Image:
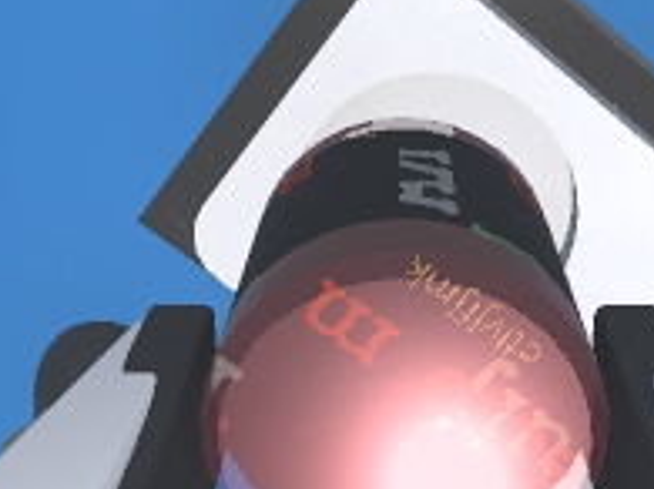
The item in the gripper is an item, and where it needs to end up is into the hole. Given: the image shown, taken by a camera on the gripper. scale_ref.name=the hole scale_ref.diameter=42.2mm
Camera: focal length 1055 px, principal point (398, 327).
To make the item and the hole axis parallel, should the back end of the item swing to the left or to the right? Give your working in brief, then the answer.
Leading end at (402, 256)
30 mm back along its center line: (403, 358)
If it were straight, that would be at (391, 347)
The difference has a component of 13.1 px to the right
At about 8.9 px/mm, that's 13.1 / 8.9 = 1.5 mm
Its back end leans asin(1.5 / 30) = 3° that way, so its leading end points to the left
=> Left
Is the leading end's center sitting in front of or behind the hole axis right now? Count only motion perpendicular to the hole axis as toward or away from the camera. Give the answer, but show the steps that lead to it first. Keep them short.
Leading end at (402, 256), hole at (433, 217)
Gap along the axis ≈ 10.8 mm
Pushed straight in, it lands at (406, 231)
Its miss has a component of 15.4 px away from the viewer
Scale that way ≈ 6.48 px/mm
Offset = 15.4 / 6.48 = 2.4 mm
=> Behind
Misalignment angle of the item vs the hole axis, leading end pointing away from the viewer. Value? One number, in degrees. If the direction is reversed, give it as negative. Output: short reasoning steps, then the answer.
Leading end at (402, 256)
30 mm back along its center line: (403, 358)
If it were straight, that would be at (391, 347)
The difference has a component of 10.0 px away from the viewer
At about 8.03 px/mm, that's 10.0 / 8.03 = 1.2 mm
Its back end leans asin(1.2 / 30) = 2° that way, so its leading end points toward the viewer
=> -2
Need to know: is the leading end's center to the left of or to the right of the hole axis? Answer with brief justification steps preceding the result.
Leading end at (402, 256), hole at (433, 217)
Gap along the axis ≈ 10.8 mm
Pushed straight in, it lands at (406, 231)
Its miss has a component of 25.9 px to the left
Scale that way ≈ 6.8 px/mm
Offset = 25.9 / 6.8 = 3.8 mm
=> Left
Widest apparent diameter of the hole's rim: 287 px
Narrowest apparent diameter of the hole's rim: 273 px
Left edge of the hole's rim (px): (290, 205)
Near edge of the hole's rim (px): (446, 73)
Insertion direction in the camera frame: [0.05, -0.40, 0.91]
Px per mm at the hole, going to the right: 6.8
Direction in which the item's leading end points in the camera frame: [0.00, -0.45, 0.90]
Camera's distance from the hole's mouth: 15.6 cm
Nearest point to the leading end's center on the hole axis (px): (432, 242)
